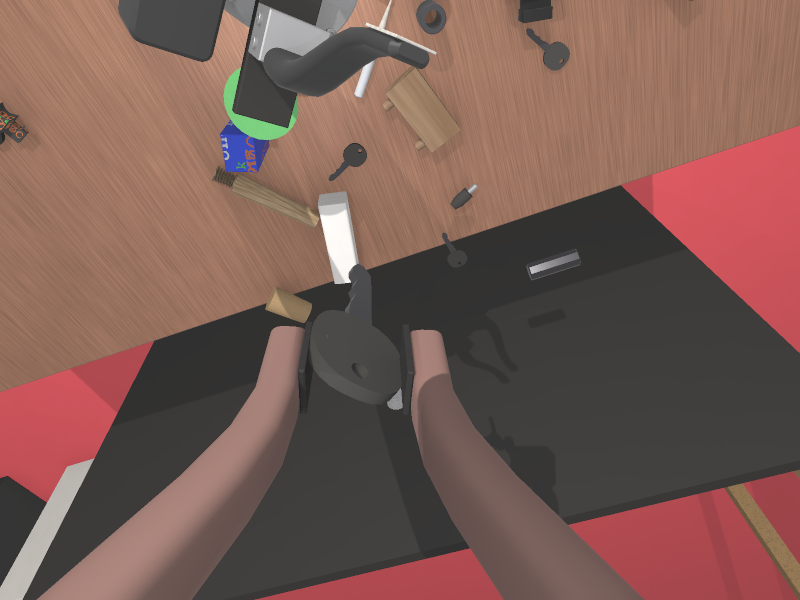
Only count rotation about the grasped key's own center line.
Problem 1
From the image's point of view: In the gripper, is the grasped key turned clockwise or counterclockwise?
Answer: Clockwise

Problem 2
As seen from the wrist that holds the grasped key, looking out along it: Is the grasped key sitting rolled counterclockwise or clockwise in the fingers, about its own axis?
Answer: Clockwise
